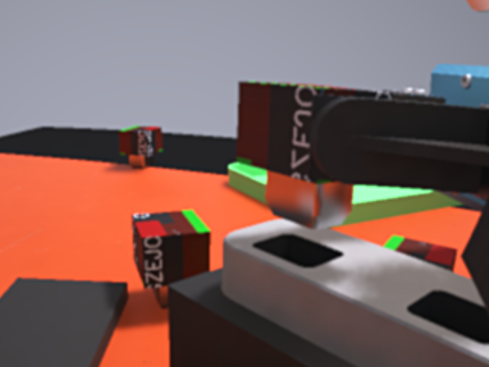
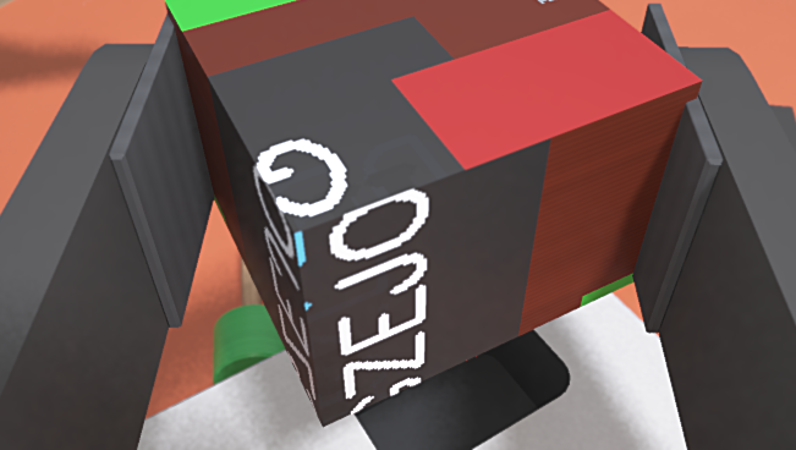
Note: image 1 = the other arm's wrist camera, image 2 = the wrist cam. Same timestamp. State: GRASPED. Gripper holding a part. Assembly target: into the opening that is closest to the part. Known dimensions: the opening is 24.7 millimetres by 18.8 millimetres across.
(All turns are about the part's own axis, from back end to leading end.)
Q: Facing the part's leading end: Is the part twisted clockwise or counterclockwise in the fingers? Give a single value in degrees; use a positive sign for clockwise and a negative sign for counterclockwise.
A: 28.3
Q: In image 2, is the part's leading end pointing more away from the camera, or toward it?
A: Away
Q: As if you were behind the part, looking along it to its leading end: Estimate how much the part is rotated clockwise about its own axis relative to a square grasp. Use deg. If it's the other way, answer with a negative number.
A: -28.3
